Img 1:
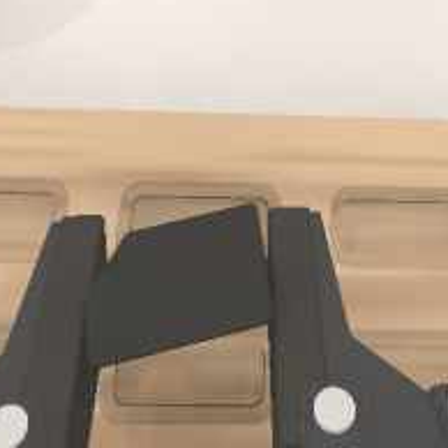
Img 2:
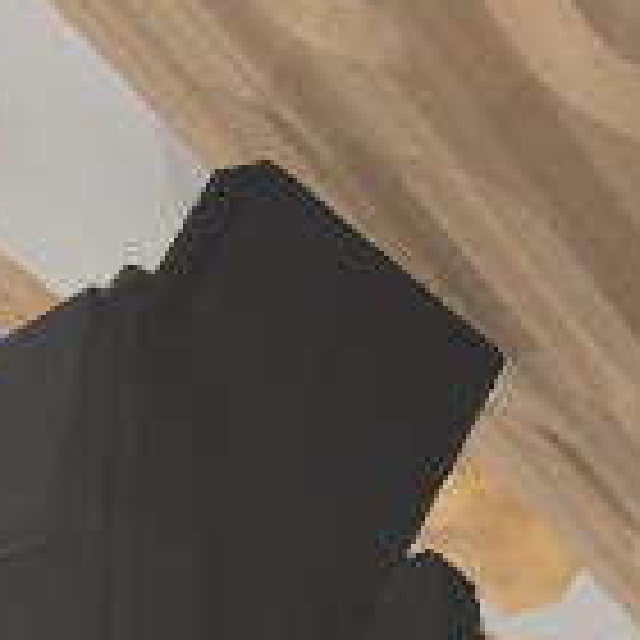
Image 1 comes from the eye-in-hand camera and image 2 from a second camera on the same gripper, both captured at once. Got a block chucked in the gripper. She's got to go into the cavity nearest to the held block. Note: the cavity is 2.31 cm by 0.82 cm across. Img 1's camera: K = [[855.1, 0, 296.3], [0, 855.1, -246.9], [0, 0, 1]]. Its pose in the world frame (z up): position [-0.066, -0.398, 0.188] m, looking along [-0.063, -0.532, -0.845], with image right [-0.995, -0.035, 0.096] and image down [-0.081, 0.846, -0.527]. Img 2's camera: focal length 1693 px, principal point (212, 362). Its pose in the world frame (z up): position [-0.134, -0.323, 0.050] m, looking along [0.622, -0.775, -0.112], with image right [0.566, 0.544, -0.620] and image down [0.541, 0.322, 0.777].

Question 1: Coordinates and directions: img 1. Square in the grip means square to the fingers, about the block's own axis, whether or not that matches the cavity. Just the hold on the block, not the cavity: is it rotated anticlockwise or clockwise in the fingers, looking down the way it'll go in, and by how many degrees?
Anticlockwise, 10.1°

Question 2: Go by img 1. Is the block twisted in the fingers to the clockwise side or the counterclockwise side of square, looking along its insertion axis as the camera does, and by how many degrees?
the counterclockwise side, 10.1 degrees

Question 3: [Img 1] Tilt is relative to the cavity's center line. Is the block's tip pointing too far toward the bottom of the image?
No

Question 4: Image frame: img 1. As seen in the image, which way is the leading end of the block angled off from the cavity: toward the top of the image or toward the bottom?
top

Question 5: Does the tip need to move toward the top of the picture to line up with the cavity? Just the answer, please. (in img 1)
Yes

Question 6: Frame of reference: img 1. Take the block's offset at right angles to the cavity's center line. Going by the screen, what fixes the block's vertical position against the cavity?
Bring it higher

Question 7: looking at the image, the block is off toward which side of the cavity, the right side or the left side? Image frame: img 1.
the left side

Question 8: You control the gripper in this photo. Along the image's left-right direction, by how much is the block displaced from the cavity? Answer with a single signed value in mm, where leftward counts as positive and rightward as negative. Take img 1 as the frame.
+0.9 mm

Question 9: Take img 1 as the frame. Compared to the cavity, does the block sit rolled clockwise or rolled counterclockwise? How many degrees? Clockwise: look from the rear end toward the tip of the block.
13.3° counterclockwise
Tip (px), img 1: (193, 241)
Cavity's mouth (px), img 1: (199, 223)
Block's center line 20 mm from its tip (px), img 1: (187, 271)
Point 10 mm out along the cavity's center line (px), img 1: (199, 218)
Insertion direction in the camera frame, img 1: [-0.10, 0.53, 0.84]
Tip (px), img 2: (364, 264)
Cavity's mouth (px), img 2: (347, 227)
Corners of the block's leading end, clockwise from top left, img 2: (209, 167), (271, 155), (515, 360), (445, 359)
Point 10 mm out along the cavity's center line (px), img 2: (252, 346)
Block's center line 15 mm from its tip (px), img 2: (254, 465)
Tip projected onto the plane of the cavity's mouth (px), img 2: (379, 245)
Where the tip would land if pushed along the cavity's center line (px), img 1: (193, 242)

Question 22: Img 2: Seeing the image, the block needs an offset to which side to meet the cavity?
The left

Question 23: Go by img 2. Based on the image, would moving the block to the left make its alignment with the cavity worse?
No
